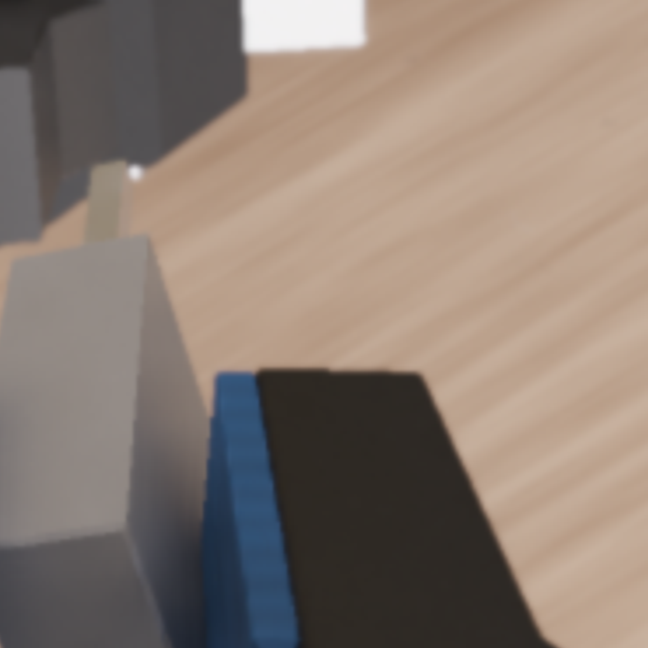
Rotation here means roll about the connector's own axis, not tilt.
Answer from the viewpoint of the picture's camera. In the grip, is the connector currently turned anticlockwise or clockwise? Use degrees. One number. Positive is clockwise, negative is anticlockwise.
-19
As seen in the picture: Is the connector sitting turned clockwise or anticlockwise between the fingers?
Anticlockwise
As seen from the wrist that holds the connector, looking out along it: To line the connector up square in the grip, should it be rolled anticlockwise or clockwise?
Clockwise
